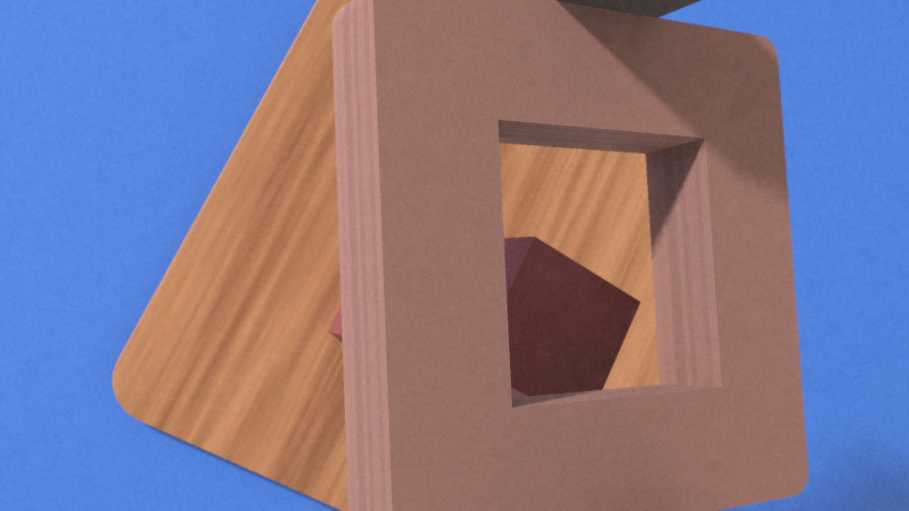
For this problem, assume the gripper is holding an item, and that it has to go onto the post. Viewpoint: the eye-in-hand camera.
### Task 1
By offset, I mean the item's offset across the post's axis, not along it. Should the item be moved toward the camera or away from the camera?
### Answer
away from the camera
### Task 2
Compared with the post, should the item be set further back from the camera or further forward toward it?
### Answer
Further back
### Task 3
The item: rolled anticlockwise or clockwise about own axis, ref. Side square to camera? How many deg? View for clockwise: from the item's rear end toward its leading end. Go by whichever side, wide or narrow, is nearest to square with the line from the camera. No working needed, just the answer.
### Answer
5° clockwise
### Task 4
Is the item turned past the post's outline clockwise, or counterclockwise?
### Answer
counterclockwise
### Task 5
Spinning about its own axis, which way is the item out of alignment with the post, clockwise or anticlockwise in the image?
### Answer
It's out anticlockwise.
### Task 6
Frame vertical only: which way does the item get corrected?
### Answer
Toward the bottom
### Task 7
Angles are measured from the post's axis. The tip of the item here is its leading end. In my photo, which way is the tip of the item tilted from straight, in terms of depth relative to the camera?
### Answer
Toward the camera
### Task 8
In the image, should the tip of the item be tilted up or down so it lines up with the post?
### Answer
up
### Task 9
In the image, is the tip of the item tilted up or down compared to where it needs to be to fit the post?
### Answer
down
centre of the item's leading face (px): [559, 268]
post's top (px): [560, 332]
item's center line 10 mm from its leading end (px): [616, 261]
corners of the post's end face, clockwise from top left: [534, 236], [640, 301], [586, 427], [473, 366]
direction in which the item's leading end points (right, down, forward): [-0.50, 0.09, 0.86]
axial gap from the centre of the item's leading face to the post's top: 8 mm
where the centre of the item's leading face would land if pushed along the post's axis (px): [526, 268]
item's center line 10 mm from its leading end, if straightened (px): [607, 269]
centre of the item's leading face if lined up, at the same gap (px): [595, 337]
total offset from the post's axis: 9 mm
